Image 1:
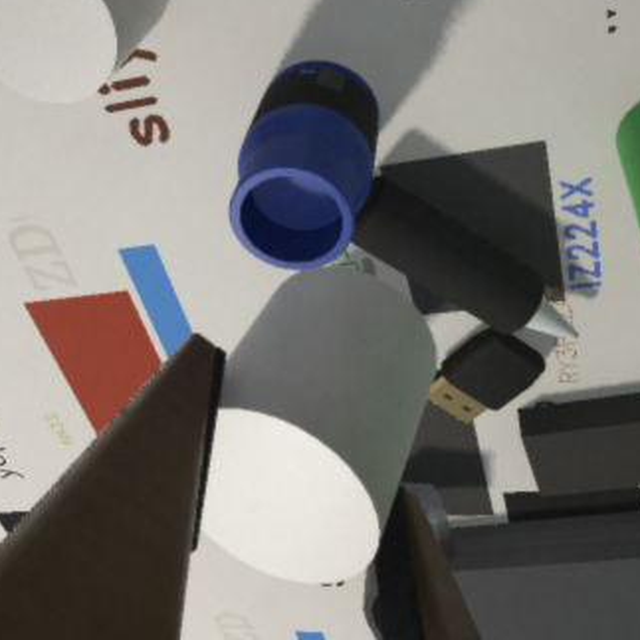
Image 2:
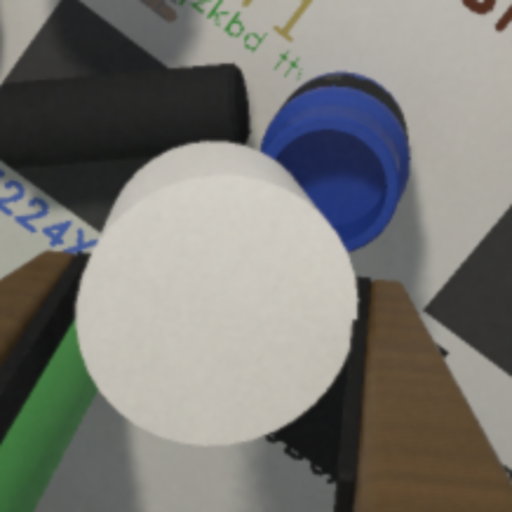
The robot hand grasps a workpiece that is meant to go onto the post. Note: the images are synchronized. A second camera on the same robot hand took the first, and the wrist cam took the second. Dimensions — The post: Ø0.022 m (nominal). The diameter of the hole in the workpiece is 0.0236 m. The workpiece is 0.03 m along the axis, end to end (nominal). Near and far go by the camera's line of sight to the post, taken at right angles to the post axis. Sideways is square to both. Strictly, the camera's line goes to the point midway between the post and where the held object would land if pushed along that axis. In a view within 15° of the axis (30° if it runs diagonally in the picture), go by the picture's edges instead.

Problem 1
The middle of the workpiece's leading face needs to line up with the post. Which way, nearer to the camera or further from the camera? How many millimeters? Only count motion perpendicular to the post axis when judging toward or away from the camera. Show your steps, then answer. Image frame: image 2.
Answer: Image 2: leading end at (213, 243), post at (327, 187)
Image 1: leading end at (349, 341), post at (290, 221)
Let g be the gap along the axis, d the offset away from image 2's camera, and s the offset to the right in image 2
s ≈ -11.3 mm
In image 2 it looks 11.0 mm out along the axis: 0.26 g + 0.95 d + 0.16 s = 11.0
In image 1 it looks 15.1 mm out along the axis: 0.59 g - 0.53 d - 0.61 s = 15.1
Solving: g = 20.9 mm, d = 7.8 mm
Answer: 7.8 mm nearer

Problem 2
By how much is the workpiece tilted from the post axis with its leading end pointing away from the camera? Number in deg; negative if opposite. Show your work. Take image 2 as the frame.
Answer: Leading end at (213, 243)
30 mm back along its center line: (221, 311)
If it were straight, that would be at (152, 339)
The difference has a component of 49.2 px nearer to the camera
At about 9.66 px/mm, that's 49.2 / 9.66 = 5.1 mm
Its tail end leans asin(5.1 / 30) = 10° that way, so its leading end points further from the camera
Answer: 10

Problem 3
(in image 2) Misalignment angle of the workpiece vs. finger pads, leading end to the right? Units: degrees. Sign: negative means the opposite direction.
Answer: -12

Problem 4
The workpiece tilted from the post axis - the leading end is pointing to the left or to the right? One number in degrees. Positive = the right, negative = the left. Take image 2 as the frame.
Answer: -9

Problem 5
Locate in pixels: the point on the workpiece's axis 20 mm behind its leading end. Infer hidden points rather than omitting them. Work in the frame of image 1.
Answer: (300, 437)

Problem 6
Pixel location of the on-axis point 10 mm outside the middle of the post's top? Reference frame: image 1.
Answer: (280, 256)

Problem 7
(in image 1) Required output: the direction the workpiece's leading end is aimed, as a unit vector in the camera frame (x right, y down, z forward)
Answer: [0.37, -0.42, 0.83]

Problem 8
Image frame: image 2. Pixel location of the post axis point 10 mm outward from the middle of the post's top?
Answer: (323, 204)

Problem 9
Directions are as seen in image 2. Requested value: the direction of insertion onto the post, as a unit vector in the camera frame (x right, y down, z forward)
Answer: [0.00, -0.18, 0.98]

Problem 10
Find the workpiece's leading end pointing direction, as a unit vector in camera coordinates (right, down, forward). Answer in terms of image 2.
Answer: [-0.22, -0.09, 0.97]

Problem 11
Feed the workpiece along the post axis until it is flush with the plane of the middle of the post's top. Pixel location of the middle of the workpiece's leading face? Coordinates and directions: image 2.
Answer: (239, 201)

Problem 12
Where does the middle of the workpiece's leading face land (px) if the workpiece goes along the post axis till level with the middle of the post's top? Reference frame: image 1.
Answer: (360, 256)

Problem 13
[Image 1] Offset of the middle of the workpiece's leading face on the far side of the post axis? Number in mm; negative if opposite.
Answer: 4.5

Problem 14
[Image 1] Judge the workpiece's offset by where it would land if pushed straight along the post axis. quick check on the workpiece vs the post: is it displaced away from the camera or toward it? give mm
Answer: away from the camera, 4.5 mm
